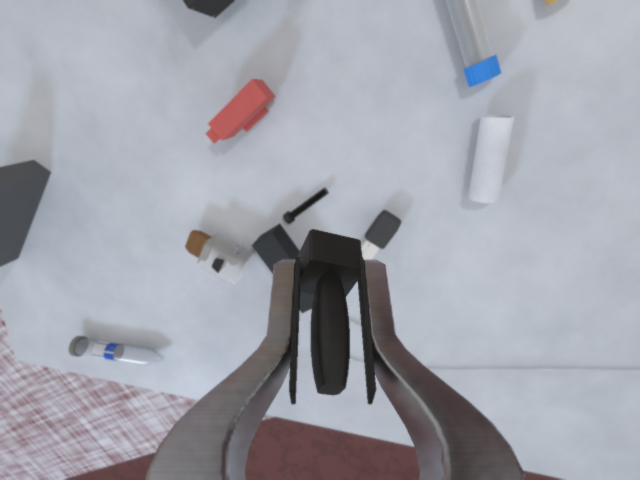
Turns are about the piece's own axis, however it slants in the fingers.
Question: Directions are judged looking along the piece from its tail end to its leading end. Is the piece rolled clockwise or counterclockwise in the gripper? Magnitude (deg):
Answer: 18.9° clockwise
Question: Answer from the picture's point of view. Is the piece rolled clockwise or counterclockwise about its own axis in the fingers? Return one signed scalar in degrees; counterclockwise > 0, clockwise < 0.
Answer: -18.9
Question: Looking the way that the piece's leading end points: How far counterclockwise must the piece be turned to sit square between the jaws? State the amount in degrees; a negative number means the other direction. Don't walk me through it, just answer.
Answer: +18.9
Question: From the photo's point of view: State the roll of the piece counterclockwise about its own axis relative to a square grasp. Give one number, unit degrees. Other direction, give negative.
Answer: -18.9
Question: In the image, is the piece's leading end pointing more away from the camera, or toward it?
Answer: Away
